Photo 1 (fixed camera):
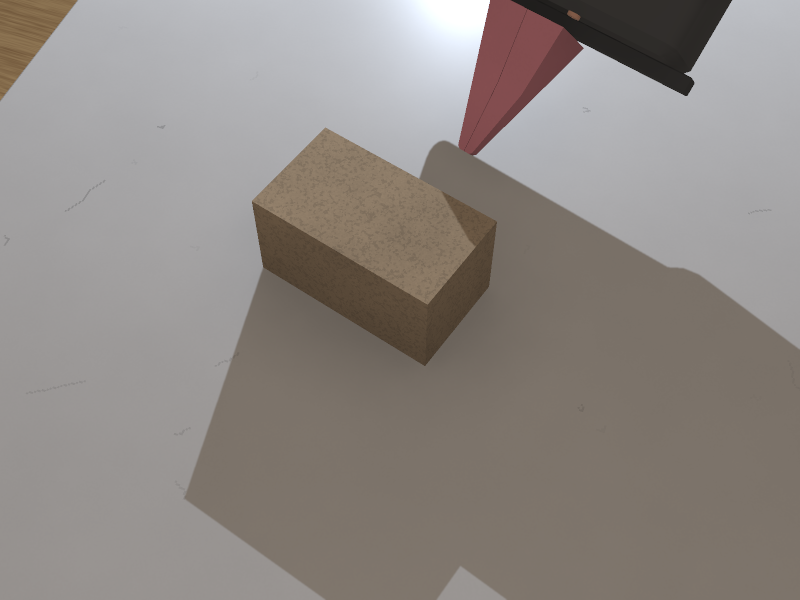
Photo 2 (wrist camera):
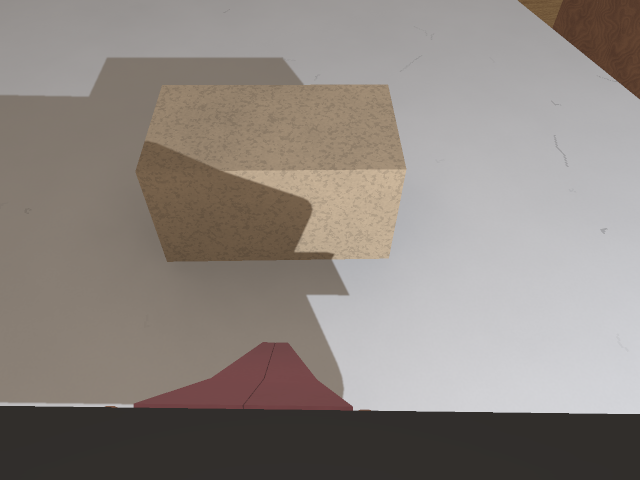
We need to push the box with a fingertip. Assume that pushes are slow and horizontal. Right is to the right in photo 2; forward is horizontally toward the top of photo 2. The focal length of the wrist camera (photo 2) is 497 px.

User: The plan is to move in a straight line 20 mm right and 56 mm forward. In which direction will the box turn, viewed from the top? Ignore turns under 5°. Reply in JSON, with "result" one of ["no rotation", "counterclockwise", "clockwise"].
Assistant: {"result": "counterclockwise"}

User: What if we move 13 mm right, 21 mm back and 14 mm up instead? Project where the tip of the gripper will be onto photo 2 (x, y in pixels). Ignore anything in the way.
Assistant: (325, 408)

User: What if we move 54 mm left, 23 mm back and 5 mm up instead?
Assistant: (28, 428)

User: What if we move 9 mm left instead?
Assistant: (242, 349)

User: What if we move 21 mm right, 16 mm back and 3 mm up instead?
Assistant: (358, 407)

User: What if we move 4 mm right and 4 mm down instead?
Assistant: (292, 357)
